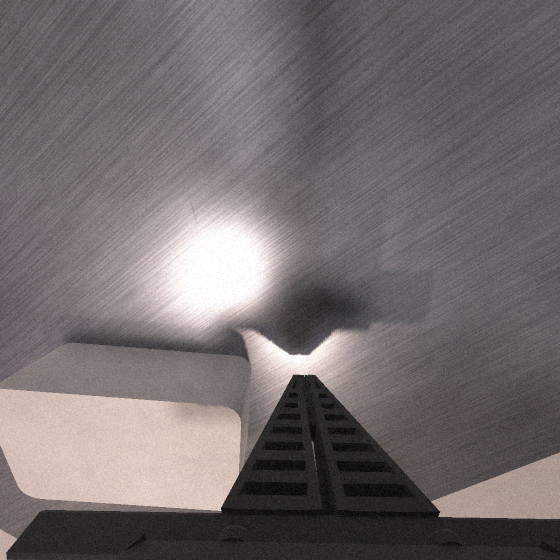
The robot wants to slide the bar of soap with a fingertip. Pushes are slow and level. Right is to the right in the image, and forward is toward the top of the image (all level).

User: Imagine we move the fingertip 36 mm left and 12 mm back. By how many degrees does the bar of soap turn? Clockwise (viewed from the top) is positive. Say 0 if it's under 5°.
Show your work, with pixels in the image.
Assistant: The push goes from (303, 381) to (218, 403).
In the image, it goes mostly left.
The center of mass is at (143, 423).
The push's line passes through the center of mass.
Pushing left, through the center of mass, slides it with almost no turn.
Answer: 0
